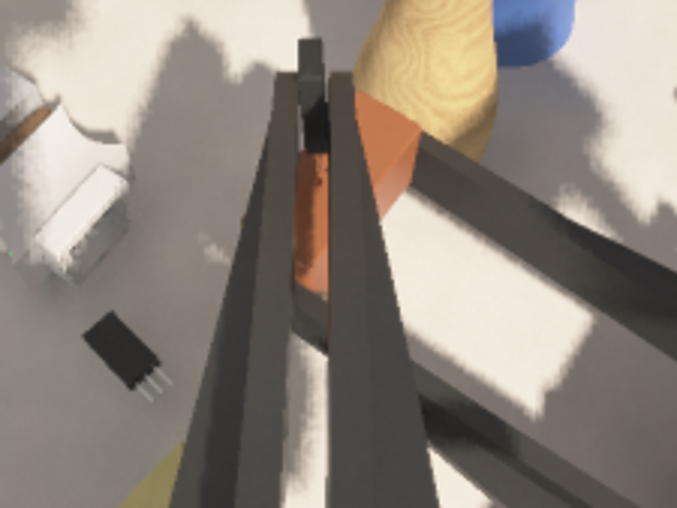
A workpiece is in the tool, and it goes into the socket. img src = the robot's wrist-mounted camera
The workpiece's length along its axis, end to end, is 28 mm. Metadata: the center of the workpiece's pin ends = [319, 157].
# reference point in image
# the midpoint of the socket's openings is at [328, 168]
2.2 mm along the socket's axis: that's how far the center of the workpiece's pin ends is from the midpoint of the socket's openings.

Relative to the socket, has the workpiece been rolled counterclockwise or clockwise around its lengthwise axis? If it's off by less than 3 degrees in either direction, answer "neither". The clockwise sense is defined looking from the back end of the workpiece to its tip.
Counterclockwise

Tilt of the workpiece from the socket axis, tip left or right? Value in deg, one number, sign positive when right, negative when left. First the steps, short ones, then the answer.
Tip at [319, 157]
20 mm back along its center line: [312, 87]
If it were straight, that would be at [319, 99]
The difference has a component of 7.2 px left
At about 5.29 px/mm, that's 7.2 / 5.29 = 1.4 mm
Its back end leans asin(1.4 / 20) = 4° that way, so its tip points right
So: 4

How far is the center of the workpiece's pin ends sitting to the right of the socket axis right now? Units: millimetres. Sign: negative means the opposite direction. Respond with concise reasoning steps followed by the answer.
Tip at [319, 157], socket at [328, 168]
Gap along the axis ≈ 2.2 mm
Pushed straight in, it lands at [318, 162]
Its miss has a component of 9.6 px left
Scale that way ≈ 4.76 px/mm
Offset = 9.6 / 4.76 = 2.0 mm
So: -2.0

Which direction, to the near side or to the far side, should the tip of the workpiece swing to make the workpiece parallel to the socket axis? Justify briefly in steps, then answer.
Tip at [319, 157]
20 mm back along its center line: [312, 87]
If it were straight, that would be at [319, 99]
The difference has a component of 12.6 px to the far side
At about 4.2 px/mm, that's 12.6 / 4.2 = 3.0 mm
Its back end leans asin(3.0 / 20) = 9° that way, so its tip points to the near side
So: Far side
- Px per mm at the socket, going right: 4.8
